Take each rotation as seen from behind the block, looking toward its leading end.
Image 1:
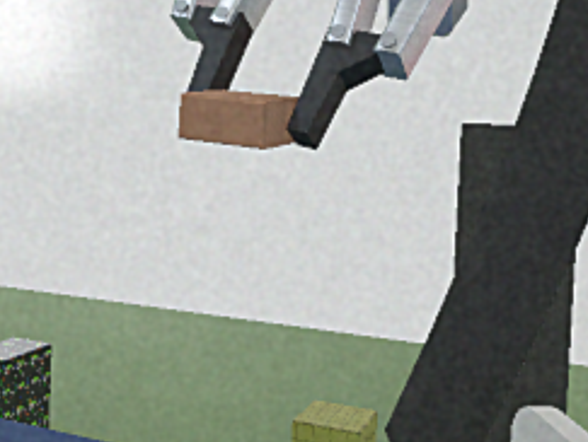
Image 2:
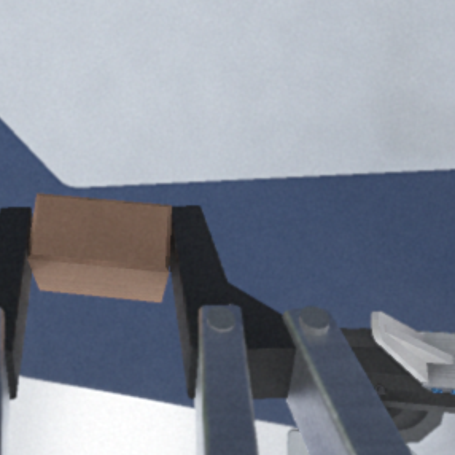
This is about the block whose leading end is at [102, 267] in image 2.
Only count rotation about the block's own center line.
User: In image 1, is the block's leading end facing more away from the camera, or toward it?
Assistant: toward
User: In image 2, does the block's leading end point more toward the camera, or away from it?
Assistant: away
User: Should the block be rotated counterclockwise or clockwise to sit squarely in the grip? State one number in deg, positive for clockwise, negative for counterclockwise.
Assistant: -6
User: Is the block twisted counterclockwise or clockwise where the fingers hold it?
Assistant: clockwise
